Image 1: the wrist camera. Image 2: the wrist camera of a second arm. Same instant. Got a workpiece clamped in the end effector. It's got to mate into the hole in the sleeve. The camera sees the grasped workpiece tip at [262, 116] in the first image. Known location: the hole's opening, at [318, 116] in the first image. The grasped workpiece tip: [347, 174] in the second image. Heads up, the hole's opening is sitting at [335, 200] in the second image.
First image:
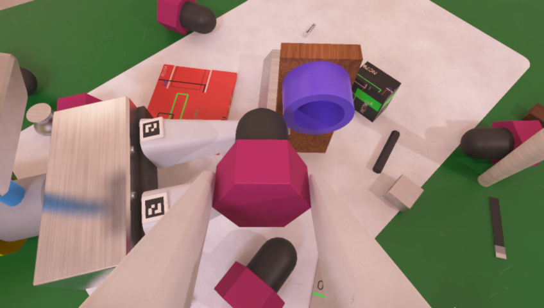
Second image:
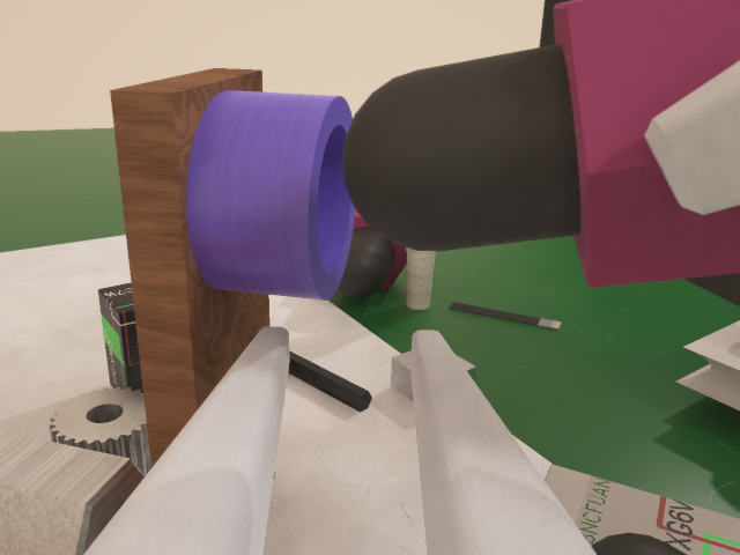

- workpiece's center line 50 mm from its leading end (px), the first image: [261, 187]
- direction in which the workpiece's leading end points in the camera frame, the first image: [-0.01, -0.77, 0.64]
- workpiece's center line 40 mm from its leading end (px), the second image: [592, 137]
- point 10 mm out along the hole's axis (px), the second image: [378, 203]
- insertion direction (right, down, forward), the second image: [-0.98, -0.10, 0.18]
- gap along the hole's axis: 10.9 mm
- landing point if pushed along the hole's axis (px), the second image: [285, 170]
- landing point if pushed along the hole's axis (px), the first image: [262, 101]
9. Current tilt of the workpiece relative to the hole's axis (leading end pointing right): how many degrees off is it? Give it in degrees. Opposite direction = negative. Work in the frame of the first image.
-2
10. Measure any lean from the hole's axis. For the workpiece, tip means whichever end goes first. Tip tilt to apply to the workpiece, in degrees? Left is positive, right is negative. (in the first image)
-2°
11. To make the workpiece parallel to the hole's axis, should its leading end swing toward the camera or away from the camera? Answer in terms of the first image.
toward
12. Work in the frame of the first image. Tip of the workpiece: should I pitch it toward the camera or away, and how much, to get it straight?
Toward, 12°
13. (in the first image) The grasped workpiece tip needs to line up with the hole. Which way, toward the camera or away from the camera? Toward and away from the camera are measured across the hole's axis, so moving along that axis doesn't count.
away
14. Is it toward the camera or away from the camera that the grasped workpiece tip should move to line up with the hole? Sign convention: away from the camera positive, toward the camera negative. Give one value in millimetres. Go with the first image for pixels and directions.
19.0
